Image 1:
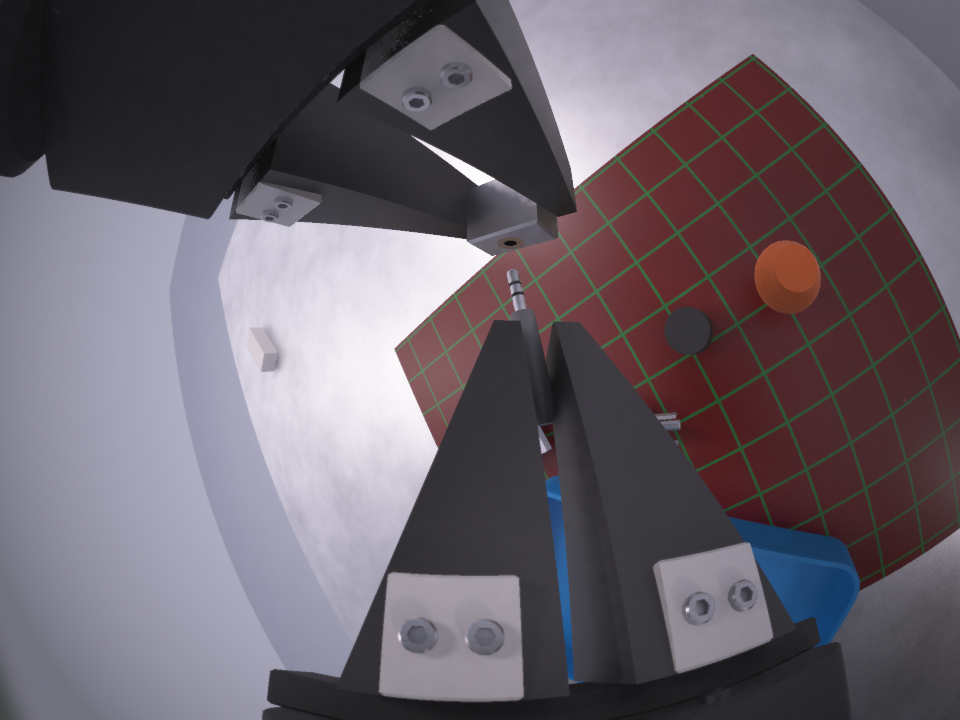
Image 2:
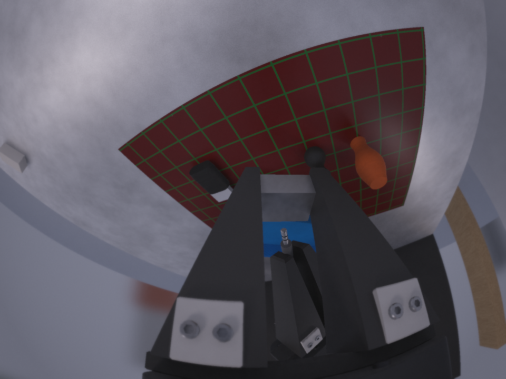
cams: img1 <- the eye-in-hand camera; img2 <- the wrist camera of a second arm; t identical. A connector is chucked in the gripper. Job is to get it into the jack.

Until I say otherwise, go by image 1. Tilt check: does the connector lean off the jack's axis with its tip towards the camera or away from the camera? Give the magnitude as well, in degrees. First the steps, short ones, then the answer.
If it were straight, the connector would be seen about 68° from end-on
It's seen about 61° from end-on
Its back end leans 68 - 61 = 7° towards the camera, so its tip points away from the camera
Answer: Away, 7°

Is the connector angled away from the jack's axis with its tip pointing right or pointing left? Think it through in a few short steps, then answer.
Tip at (512, 271)
30 mm back along its center line: (533, 369)
If it were straight, that would be at (513, 373)
The difference has a component of 20.1 px right
At about 3.7 px/mm, that's 20.1 / 3.7 = 5.4 mm
Its back end leans asin(5.4 / 30) = 10° that way, so its tip points left
Answer: Left

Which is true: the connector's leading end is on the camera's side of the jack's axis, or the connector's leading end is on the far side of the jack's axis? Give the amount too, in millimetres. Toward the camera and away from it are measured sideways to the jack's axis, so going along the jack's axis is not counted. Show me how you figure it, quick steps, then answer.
Image 1: tip at (512, 271), jack at (510, 243)
Image 2: tip at (283, 229), jack at (280, 211)
Let g be the gap along the axis, d the offset away from image 1's camera, and s the offset to the right in image 1
s ≈ 0.3 mm
In image 1 it looks 8.2 mm out along the axis: 0.9 g + 0.44 d = 8.2
In image 2 it looks 10.0 mm out along the axis: 0.68 g - 0.53 d - 0.5 s = 10.0
Solving: g = 11.4 mm, d = -4.6 mm
Answer: Camera's side, 4.6 mm

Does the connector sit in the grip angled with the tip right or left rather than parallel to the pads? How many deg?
Left, 10°

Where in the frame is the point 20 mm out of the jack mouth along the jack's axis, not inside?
(511, 303)

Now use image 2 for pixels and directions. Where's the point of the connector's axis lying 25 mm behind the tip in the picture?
(287, 252)

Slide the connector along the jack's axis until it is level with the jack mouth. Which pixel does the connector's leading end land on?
(285, 216)

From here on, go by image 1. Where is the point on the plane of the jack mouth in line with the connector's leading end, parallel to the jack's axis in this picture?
(511, 236)
